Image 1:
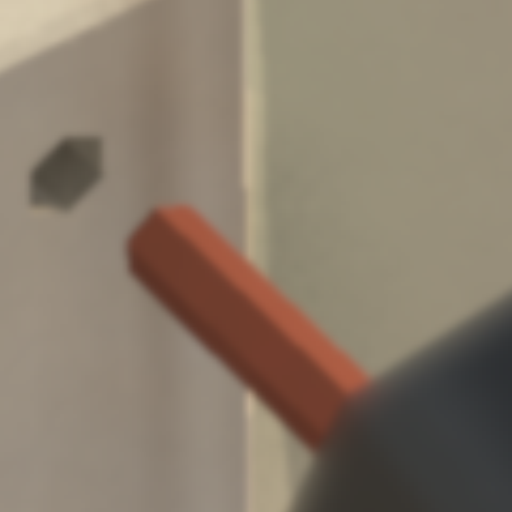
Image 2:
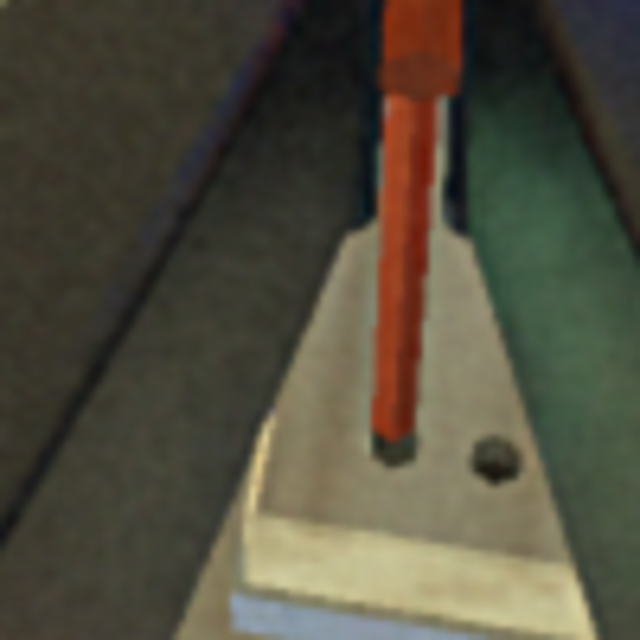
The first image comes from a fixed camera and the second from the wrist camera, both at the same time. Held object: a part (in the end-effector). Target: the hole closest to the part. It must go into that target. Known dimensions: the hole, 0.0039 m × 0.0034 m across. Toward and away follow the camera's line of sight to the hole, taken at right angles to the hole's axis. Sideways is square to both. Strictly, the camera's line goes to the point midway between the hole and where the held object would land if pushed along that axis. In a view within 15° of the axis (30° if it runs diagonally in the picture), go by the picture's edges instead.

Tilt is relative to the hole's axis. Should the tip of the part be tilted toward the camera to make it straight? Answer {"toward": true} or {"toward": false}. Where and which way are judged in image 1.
{"toward": false}
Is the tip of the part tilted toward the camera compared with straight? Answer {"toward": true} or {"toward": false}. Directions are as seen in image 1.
{"toward": true}
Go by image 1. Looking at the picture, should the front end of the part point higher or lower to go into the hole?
lower
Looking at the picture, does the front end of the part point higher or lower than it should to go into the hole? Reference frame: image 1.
higher
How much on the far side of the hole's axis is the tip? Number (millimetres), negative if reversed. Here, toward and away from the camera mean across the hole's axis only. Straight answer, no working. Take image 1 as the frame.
-0.9
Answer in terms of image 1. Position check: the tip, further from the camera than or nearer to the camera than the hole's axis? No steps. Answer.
nearer
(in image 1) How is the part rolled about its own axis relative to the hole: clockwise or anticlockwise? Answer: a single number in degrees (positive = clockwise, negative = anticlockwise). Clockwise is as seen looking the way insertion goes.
-6
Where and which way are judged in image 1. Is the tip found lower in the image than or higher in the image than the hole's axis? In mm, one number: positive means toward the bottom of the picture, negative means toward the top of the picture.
-0.5
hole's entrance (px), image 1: (66, 174)
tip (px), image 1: (155, 235)
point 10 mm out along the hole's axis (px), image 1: (227, 318)
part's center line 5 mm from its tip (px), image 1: (237, 314)
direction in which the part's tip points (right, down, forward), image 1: [-0.60, -0.52, 0.61]
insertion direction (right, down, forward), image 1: [-0.60, -0.47, 0.65]
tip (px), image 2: (394, 419)
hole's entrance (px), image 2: (393, 443)
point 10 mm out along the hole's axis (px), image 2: (396, 374)
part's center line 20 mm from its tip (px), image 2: (404, 251)
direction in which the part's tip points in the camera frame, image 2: [0.00, 0.70, 0.72]
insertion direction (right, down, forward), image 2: [0.01, 0.65, 0.76]
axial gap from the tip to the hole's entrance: 5.7 mm
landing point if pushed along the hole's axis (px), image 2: (392, 458)
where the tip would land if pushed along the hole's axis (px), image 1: (64, 154)
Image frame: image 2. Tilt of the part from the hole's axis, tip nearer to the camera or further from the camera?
nearer
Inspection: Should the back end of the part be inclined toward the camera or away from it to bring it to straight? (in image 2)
The back end should be inclined 3° toward the camera.
